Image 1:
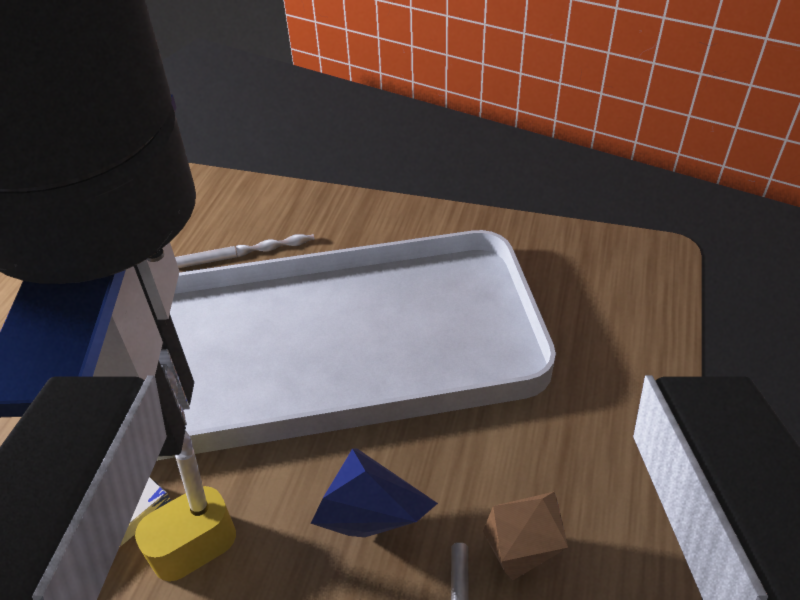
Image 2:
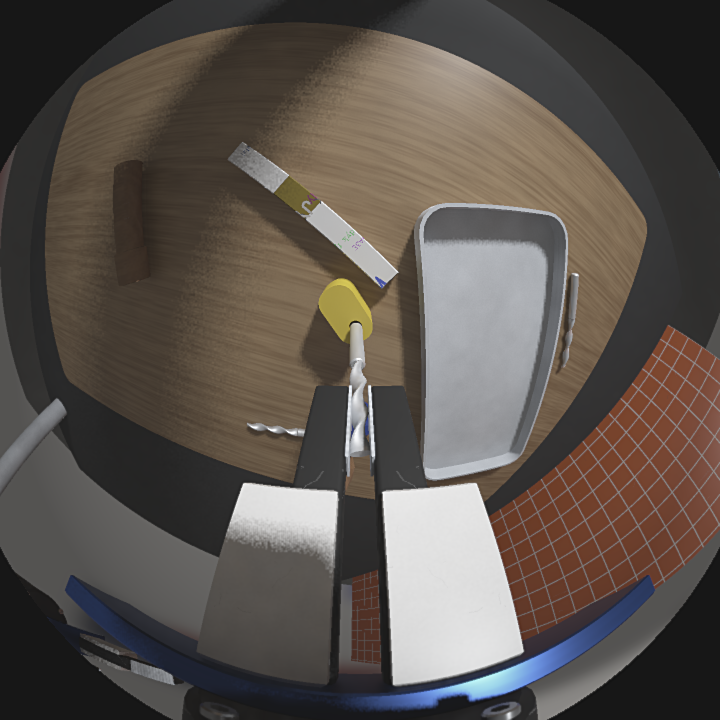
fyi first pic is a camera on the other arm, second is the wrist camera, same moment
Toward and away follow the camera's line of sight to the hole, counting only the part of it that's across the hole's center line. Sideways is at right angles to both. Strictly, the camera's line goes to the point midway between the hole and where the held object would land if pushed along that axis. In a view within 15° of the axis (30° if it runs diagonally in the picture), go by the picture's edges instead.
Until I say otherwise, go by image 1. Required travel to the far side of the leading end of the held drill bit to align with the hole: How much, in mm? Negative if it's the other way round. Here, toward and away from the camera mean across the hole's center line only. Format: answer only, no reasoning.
-0.3
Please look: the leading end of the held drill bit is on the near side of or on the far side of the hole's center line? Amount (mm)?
0.3 mm to the far side
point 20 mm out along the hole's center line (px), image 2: [354, 340]
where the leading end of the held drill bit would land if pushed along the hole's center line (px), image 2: [356, 326]
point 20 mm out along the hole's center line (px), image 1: [188, 483]
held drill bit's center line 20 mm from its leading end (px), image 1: [191, 479]
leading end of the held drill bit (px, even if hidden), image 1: [198, 504]
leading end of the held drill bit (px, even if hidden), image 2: [356, 327]
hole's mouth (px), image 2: [355, 326]
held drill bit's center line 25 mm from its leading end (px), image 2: [356, 348]
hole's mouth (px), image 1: [199, 507]
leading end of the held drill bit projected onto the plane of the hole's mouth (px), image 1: [199, 506]
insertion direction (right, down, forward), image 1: [0.03, 0.70, 0.72]
